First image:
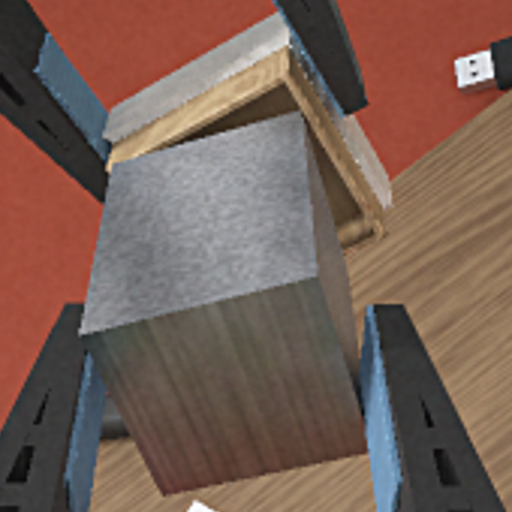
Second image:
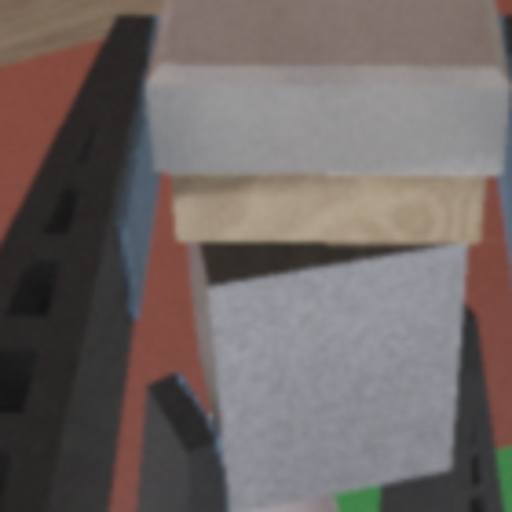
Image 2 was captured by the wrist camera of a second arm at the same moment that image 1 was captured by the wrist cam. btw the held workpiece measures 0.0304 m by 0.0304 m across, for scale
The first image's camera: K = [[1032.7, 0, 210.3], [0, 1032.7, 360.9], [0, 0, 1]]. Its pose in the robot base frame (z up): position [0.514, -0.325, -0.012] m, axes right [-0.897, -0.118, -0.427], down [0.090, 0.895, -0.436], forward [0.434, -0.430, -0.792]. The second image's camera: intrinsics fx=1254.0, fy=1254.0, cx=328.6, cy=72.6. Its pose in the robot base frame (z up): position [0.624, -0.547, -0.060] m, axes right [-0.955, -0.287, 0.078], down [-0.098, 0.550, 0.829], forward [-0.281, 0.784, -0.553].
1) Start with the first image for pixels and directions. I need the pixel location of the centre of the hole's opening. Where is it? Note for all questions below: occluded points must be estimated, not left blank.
(248, 204)
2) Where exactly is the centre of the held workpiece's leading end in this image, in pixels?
(234, 219)
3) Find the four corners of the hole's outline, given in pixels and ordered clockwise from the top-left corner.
(117, 173), (285, 81), (376, 234), (217, 310)
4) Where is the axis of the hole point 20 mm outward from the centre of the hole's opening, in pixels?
(245, 271)
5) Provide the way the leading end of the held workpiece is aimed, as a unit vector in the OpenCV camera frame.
[0.02, -0.64, 0.77]
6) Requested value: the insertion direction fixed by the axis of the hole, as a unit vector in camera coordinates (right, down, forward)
[0.05, -0.62, 0.78]
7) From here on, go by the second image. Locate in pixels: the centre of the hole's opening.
(329, 151)
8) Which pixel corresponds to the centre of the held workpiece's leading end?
(311, 178)
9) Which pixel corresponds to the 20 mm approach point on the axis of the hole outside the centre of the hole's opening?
(329, 272)
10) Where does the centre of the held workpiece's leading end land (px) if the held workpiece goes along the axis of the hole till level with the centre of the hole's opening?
(311, 155)
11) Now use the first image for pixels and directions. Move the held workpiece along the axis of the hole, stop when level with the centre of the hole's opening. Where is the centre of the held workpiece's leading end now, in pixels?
(234, 207)
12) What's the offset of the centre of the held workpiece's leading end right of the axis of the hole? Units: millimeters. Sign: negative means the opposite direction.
-2.2
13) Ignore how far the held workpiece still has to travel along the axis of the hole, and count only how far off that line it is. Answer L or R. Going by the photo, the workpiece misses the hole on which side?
L
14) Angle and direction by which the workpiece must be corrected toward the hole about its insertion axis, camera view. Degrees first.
13.7° counterclockwise
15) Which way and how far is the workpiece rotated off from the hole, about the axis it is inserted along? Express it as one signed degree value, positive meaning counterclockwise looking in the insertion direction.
-13.7°
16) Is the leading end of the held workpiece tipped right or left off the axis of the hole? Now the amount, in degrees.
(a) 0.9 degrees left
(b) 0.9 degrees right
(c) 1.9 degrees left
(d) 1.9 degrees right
c
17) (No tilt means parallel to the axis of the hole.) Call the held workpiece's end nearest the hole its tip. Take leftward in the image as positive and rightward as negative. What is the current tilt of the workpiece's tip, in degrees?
1.9°
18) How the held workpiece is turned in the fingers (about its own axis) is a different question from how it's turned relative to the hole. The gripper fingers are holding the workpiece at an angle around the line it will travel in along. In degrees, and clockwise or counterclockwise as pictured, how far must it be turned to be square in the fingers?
17.5 degrees, clockwise
